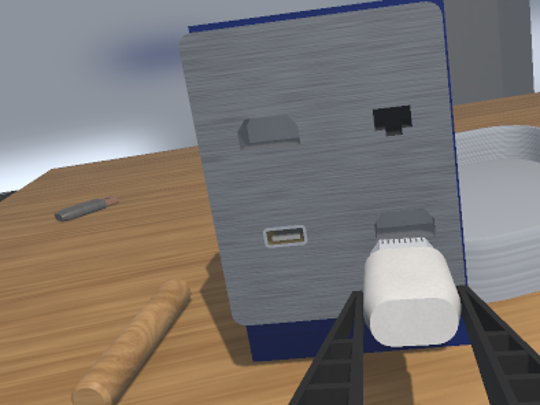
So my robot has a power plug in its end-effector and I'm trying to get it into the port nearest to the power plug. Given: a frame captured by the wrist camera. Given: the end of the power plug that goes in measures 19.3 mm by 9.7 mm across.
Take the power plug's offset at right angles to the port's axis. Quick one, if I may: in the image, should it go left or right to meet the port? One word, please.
right
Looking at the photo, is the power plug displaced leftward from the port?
Yes
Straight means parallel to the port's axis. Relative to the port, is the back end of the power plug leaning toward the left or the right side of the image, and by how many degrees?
Toward the right side, 2 degrees
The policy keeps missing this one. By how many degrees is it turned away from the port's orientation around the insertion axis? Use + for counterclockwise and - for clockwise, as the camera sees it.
-3°
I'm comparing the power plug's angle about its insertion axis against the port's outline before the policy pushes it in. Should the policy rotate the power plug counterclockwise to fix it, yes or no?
Yes.
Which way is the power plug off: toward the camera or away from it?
Away from the camera, 2 mm.
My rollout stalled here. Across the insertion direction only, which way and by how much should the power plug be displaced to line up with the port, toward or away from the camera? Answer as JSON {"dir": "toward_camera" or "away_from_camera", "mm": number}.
{"dir": "toward_camera", "mm": 2}
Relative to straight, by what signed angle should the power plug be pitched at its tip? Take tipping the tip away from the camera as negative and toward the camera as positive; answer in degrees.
+3°
